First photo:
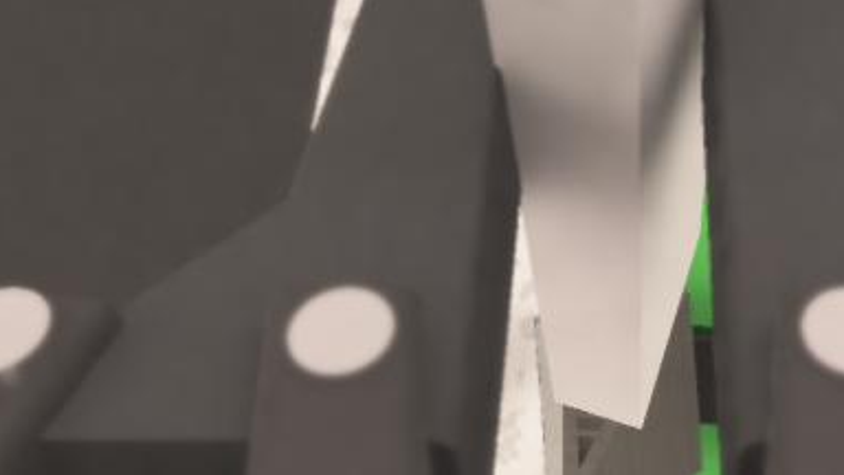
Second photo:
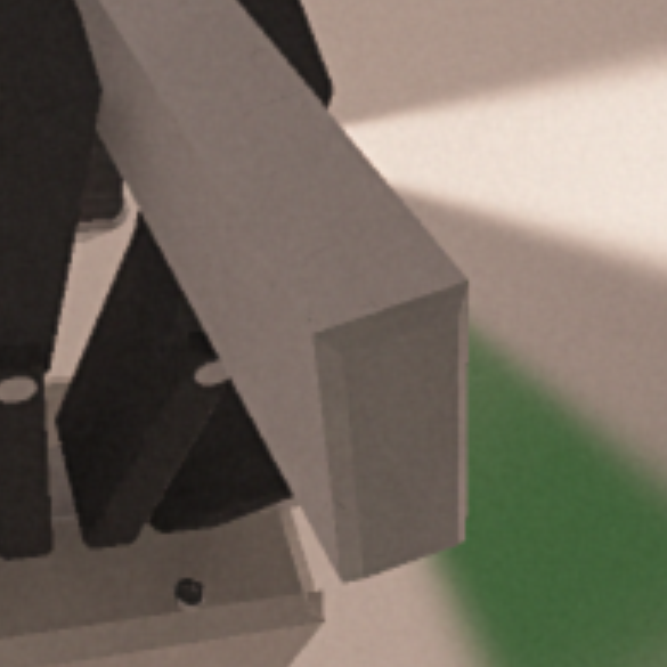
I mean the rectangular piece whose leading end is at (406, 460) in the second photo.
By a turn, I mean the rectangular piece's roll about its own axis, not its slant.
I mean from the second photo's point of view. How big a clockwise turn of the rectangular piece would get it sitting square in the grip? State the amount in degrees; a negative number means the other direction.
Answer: 17
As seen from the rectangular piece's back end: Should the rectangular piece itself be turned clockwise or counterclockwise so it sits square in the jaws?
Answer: counterclockwise
